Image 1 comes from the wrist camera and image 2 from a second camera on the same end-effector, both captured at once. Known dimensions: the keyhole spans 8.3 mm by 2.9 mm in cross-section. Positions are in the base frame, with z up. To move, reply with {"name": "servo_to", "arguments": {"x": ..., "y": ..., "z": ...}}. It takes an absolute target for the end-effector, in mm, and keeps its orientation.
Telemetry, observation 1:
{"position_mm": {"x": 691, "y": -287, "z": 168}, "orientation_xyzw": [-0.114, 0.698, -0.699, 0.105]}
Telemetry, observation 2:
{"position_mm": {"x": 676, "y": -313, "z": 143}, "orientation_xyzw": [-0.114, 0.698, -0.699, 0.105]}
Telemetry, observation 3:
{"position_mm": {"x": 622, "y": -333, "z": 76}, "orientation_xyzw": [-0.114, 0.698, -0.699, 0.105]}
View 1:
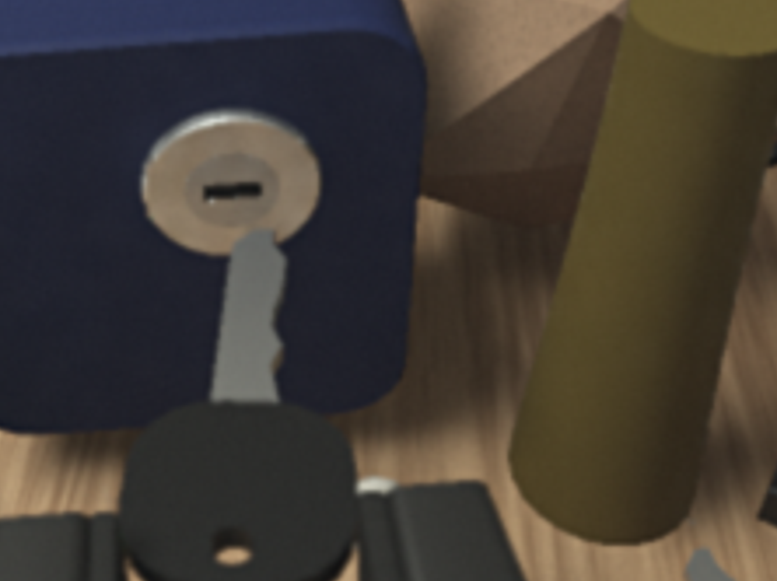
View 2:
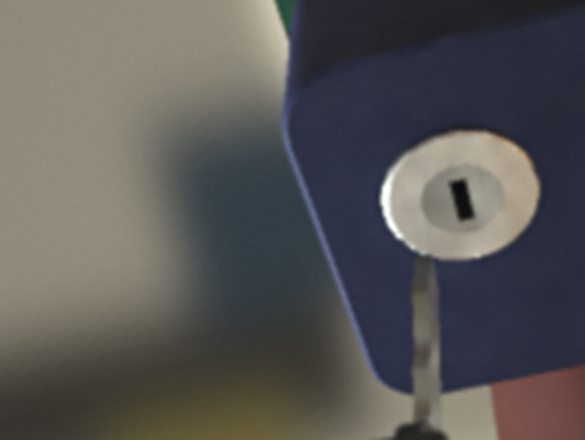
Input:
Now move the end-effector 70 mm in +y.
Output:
{"name": "servo_to", "arguments": {"x": 622, "y": -263, "z": 76}}

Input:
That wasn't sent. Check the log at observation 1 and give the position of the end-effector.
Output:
{"x": 691, "y": -287, "z": 168}
